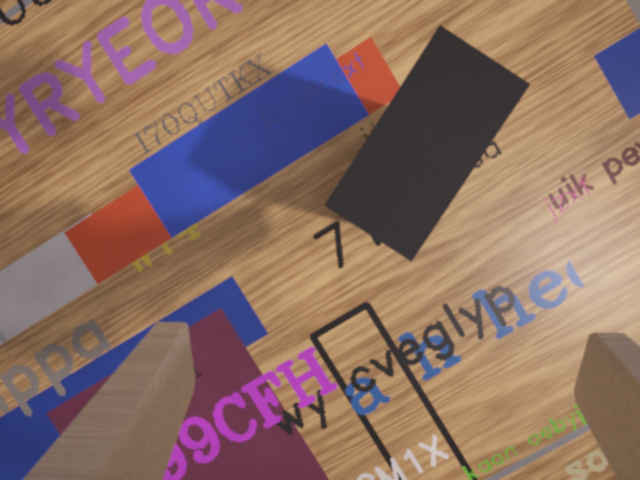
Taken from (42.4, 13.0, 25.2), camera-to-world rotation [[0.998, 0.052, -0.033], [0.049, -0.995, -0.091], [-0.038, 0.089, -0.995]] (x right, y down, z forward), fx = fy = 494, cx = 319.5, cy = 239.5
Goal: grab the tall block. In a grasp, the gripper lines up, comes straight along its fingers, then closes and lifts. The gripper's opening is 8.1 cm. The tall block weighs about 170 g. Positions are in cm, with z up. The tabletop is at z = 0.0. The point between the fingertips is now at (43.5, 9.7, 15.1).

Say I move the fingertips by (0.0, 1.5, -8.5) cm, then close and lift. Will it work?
No.

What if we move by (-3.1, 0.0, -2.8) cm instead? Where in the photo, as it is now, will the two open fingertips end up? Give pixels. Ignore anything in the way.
(107, 313) and (409, 320)

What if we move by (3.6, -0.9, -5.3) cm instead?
(353, 333) and (613, 339)

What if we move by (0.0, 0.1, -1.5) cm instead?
(209, 330) and (551, 338)

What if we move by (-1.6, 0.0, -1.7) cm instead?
(149, 326) and (479, 334)

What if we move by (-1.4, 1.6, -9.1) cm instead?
(227, 238) and (434, 242)

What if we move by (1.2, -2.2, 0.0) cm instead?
(243, 454) and (628, 467)

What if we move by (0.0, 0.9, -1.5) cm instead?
(210, 296) and (554, 304)
